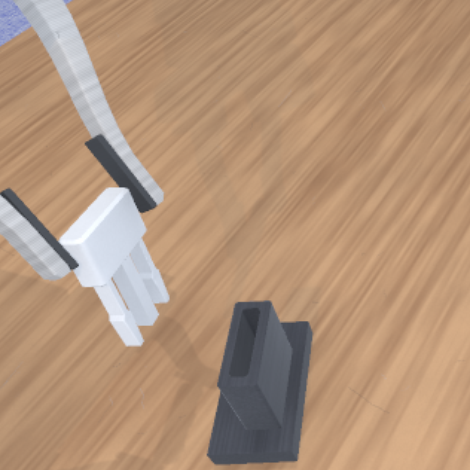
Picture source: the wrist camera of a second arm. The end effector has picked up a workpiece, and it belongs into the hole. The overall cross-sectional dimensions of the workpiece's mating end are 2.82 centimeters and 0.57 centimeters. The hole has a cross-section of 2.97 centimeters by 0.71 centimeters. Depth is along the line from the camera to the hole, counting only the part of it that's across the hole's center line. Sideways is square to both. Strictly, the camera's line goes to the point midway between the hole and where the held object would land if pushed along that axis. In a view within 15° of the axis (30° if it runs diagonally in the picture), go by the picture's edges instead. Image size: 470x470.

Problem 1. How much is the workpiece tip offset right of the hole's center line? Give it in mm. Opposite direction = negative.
-24

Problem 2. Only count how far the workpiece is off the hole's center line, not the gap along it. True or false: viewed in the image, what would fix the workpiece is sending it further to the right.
True
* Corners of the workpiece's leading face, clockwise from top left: (156, 298), (170, 297), (140, 346), (125, 346)
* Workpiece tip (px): (148, 321)
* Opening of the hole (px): (245, 341)
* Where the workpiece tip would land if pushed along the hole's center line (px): (157, 332)

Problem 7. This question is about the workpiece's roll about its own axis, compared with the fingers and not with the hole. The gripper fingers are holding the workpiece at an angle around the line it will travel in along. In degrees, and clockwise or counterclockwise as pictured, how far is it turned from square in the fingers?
18 degrees, counterclockwise

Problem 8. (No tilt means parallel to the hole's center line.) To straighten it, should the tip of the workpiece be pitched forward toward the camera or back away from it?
The tip should be pitched back away from the camera.

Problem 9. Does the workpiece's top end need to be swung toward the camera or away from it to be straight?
The top end needs to be swung toward the camera.
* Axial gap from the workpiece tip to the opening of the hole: 8 mm

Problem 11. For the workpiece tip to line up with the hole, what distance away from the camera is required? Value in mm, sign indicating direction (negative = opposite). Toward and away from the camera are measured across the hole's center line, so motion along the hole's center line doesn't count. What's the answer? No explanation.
-25
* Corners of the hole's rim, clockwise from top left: (242, 308), (260, 307), (248, 376), (228, 377)

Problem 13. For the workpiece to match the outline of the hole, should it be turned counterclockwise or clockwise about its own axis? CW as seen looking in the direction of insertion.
Counterclockwise

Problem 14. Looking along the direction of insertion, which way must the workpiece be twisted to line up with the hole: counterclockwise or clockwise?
counterclockwise
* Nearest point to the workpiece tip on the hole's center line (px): (238, 329)
